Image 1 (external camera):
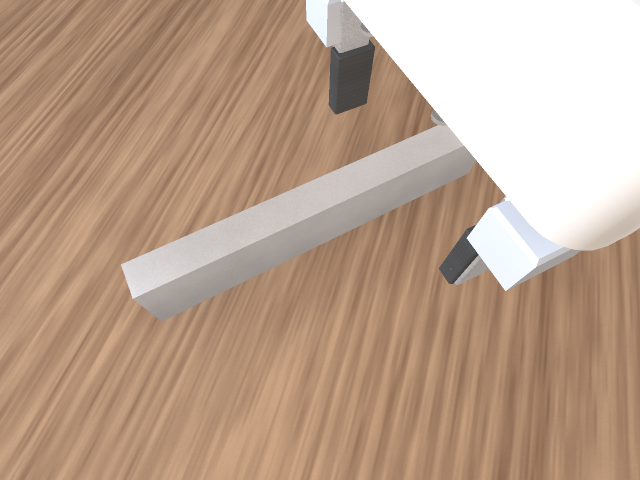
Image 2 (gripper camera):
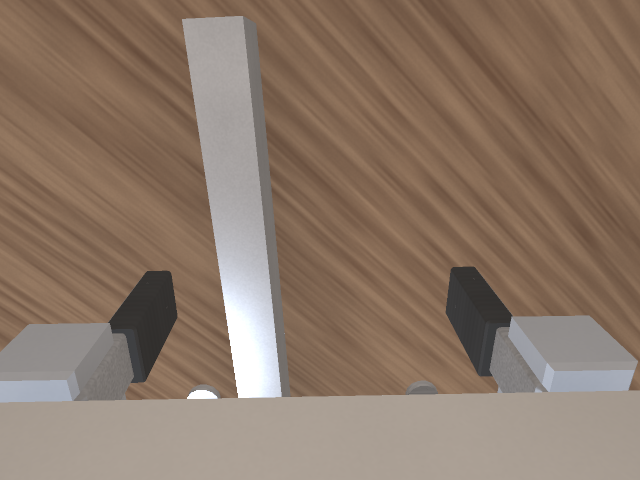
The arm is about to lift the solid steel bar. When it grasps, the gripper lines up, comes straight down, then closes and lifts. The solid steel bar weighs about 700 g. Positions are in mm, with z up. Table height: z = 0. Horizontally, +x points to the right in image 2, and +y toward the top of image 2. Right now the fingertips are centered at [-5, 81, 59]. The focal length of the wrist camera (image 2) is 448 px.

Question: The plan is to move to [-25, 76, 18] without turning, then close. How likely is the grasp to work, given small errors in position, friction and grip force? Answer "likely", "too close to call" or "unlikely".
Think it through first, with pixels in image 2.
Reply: Open fingertips: [153, 249] and [360, 246]
Their height above the table: 18 mm
Way in: clear.
The fingers overlap it by 14 mm from their tips.
Width at the pads: 15 mm
Once gripped, the pads press on it head-on.
Weight: about 700 g
Center of mass: [253, 282], 15 mm horizontally from the middle of where it's gripped
The pads can hold that.
Answer: likely
